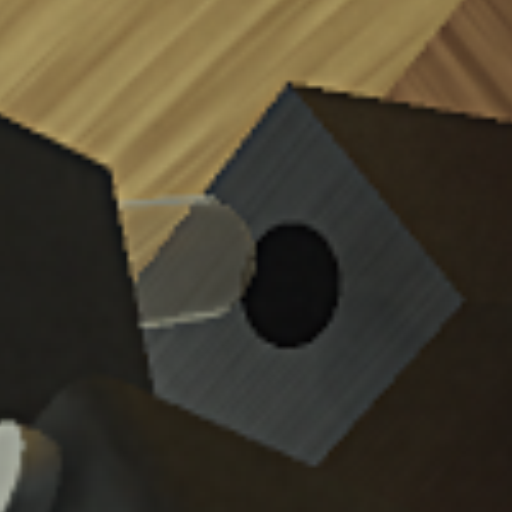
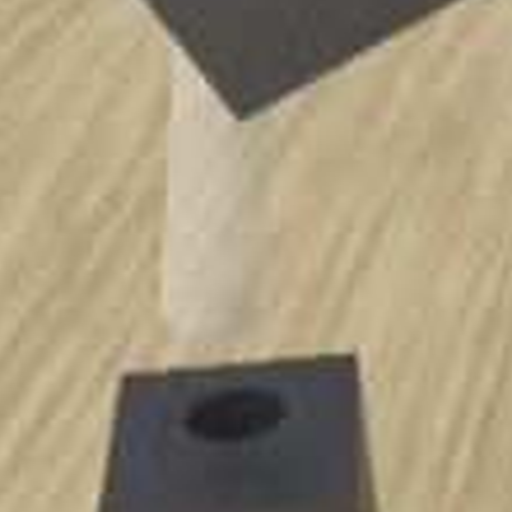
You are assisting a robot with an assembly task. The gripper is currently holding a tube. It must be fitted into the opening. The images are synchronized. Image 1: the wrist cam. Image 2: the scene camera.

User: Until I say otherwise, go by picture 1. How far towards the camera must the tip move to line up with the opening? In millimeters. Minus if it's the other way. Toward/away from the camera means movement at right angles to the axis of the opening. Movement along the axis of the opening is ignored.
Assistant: -0.3

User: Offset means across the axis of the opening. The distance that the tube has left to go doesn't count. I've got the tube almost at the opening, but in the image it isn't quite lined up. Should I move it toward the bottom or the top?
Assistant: bottom

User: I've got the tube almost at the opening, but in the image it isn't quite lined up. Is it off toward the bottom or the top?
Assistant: top

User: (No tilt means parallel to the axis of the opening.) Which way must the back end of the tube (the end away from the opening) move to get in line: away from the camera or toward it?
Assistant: Away from the camera

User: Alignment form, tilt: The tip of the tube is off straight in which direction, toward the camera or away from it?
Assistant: The tip is off straight by 9° away from the camera.

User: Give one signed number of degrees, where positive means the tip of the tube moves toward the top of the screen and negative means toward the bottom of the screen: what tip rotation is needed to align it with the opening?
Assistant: -6
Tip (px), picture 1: [206, 256]
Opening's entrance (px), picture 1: [289, 285]
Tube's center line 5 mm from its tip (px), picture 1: [167, 260]
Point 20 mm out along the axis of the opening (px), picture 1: [102, 271]
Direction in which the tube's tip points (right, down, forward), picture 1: [0.66, -0.08, 0.75]
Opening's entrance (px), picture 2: [235, 414]
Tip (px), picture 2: [211, 318]
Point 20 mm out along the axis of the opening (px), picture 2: [203, 228]
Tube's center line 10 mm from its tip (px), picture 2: [217, 222]
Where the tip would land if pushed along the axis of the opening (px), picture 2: [226, 408]
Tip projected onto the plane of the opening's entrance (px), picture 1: [294, 264]

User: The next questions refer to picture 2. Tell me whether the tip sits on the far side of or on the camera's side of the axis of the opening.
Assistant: Far side

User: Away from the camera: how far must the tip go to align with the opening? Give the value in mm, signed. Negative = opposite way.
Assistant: -1.5
